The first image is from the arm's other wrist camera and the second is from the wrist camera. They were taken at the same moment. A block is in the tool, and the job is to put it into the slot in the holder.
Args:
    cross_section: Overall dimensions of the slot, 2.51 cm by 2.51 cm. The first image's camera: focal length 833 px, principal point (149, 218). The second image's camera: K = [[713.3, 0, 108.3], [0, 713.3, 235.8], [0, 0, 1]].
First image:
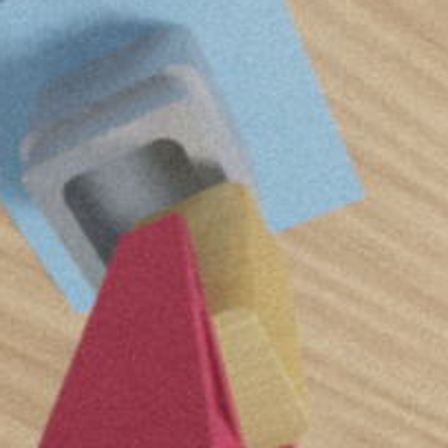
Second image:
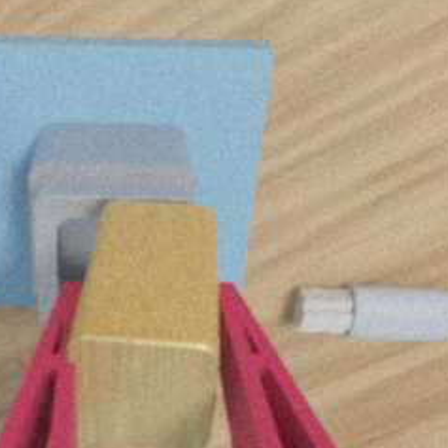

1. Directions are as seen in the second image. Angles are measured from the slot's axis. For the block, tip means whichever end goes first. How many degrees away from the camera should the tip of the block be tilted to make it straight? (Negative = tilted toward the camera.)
2°
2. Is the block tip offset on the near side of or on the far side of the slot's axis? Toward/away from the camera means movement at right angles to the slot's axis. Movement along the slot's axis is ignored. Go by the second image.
near side
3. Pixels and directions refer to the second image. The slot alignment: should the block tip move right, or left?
left
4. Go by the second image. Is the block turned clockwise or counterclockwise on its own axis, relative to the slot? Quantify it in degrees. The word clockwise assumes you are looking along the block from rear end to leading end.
counterclockwise, 1°
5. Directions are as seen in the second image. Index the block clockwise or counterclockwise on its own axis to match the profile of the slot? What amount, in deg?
clockwise, 1°
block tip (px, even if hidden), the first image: (210, 253)
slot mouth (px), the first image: (144, 211)
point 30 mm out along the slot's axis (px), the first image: (143, 304)
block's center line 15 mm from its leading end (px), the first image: (208, 293)
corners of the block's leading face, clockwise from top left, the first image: (127, 226), (240, 176), (292, 279), (182, 322)
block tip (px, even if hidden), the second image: (157, 249)
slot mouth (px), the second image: (111, 266)
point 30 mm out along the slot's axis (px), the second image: (112, 349)
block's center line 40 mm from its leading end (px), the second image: (142, 379)
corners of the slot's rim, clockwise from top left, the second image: (56, 216), (170, 218), (163, 311), (57, 309)
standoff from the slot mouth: 7.4 mm
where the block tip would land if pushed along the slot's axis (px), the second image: (155, 232)
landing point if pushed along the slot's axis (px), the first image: (207, 232)
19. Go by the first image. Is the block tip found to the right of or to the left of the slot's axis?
right
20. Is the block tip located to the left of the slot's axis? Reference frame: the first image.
no
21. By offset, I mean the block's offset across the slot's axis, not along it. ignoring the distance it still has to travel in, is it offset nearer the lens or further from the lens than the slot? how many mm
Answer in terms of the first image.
further from the lens, 5.4 mm
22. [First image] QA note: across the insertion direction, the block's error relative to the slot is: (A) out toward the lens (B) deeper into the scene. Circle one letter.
B
